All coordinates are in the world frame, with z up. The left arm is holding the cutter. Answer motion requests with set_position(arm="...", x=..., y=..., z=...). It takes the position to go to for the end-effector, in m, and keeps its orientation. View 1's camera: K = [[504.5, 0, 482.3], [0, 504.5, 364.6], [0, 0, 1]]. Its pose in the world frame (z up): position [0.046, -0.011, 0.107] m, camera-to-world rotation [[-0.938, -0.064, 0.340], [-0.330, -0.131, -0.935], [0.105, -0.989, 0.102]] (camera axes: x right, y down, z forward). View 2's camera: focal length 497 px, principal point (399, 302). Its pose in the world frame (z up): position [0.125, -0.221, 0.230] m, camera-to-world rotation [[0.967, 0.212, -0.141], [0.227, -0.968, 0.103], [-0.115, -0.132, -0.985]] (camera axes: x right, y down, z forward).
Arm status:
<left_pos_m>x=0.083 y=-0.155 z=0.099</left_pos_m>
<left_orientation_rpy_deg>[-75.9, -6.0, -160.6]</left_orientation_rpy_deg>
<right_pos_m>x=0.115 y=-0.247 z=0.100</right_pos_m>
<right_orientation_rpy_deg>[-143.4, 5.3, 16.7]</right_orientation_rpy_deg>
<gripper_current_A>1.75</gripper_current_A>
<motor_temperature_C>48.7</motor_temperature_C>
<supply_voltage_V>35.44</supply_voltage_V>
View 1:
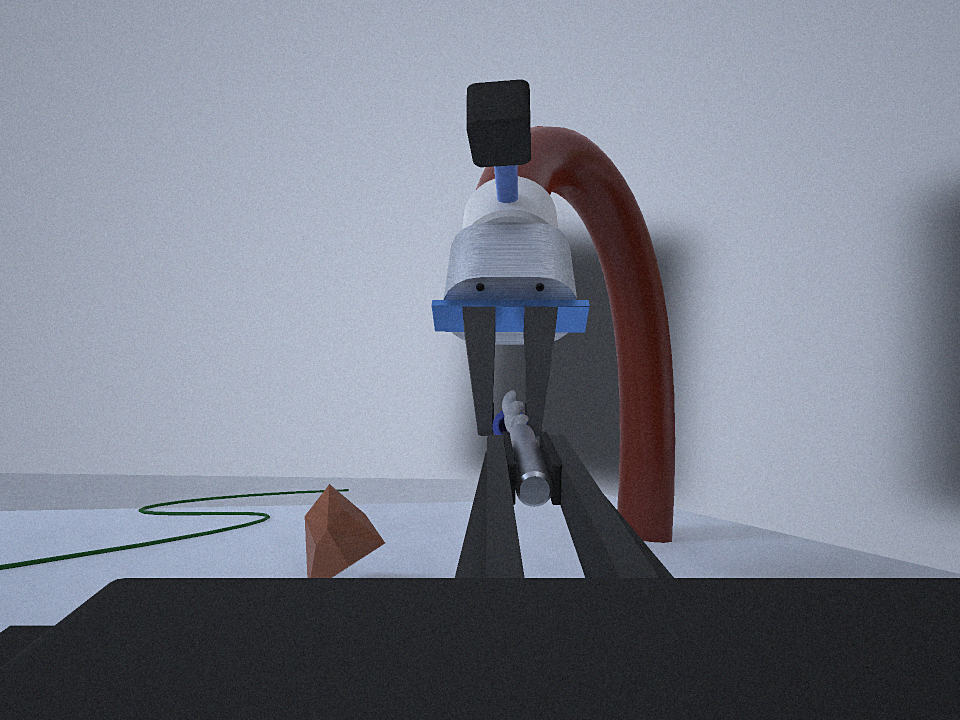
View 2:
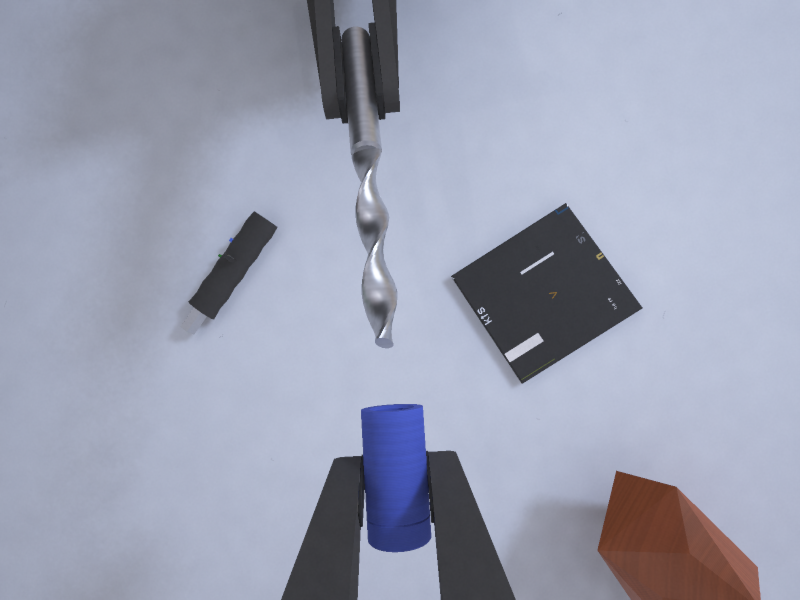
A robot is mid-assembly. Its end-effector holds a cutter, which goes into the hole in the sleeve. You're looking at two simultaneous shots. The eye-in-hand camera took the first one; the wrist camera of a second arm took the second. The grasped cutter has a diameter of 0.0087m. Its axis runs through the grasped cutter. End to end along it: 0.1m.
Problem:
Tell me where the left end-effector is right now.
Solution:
x=0.083 y=-0.155 z=0.099
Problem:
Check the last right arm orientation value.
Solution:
[-143.4, 5.3, 16.7]
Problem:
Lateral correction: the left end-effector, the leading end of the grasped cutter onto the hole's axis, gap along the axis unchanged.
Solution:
set_position(arm="left", x=0.082, y=-0.155, z=0.089)
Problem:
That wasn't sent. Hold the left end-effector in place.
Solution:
set_position(arm="left", x=0.083, y=-0.155, z=0.099)
